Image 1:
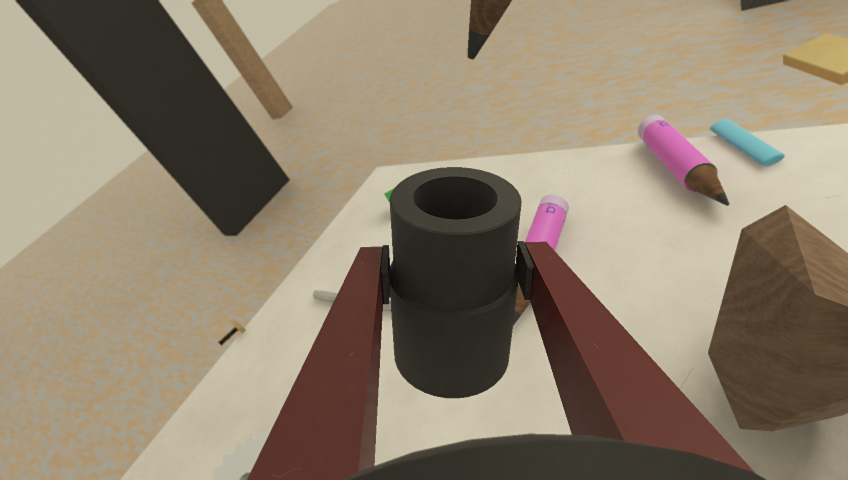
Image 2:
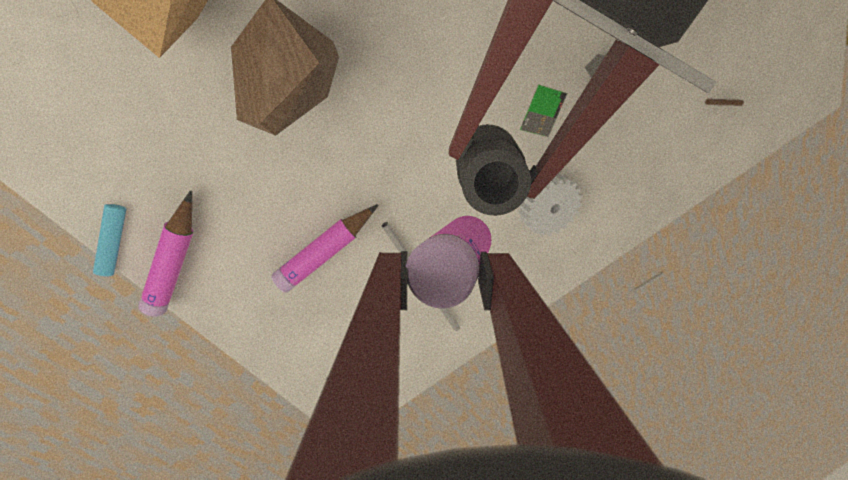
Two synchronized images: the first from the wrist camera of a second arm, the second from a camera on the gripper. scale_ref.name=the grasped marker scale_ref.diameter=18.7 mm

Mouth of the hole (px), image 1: (455, 196)
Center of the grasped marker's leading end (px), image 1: (470, 57)
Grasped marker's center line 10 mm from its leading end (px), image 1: (483, 18)
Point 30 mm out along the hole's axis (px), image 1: (458, 80)
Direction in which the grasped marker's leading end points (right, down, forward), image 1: [-0.25, 0.70, 0.67]
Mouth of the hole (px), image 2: (496, 183)
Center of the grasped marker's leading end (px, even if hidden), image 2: (474, 231)
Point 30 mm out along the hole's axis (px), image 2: (503, 203)
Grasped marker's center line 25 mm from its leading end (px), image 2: (468, 238)
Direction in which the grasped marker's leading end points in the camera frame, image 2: [0.19, -0.13, 0.97]
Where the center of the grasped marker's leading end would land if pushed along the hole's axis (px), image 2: (470, 208)
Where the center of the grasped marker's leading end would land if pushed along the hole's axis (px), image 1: (466, 165)
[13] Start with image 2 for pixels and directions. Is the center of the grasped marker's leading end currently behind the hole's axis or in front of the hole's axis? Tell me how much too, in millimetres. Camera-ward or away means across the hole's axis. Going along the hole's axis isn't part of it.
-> 9 mm behind
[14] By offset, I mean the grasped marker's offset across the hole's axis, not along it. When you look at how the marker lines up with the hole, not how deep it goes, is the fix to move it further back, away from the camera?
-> No
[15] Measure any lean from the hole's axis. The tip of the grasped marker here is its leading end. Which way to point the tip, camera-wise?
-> Toward the camera.
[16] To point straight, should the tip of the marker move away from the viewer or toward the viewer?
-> toward
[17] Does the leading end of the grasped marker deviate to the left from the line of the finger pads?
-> No
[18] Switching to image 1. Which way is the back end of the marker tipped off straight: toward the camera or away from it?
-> The back end is tipped toward the camera.
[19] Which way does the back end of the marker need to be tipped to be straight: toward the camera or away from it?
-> The back end needs to be tipped away from the camera.
